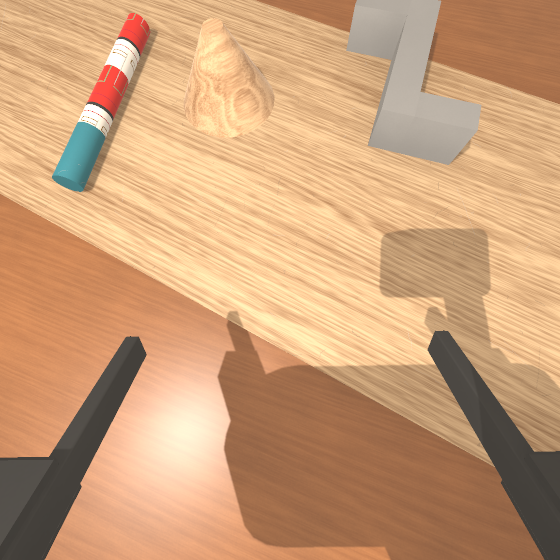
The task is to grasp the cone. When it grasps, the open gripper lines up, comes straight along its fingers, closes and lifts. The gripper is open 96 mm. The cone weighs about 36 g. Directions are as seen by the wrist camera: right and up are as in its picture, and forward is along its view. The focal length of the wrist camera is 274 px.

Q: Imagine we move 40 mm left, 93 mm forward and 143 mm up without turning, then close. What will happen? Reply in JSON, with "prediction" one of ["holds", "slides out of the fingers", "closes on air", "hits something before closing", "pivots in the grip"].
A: {"prediction": "slides out of the fingers"}

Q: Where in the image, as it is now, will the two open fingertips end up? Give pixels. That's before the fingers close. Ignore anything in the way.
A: (152, 100) and (294, 96)

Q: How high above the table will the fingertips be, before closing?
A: 8 mm

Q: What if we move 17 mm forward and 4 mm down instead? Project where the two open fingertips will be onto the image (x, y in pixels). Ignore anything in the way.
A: (165, 343) and (405, 338)

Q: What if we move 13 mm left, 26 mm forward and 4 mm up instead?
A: (143, 321) and (364, 317)
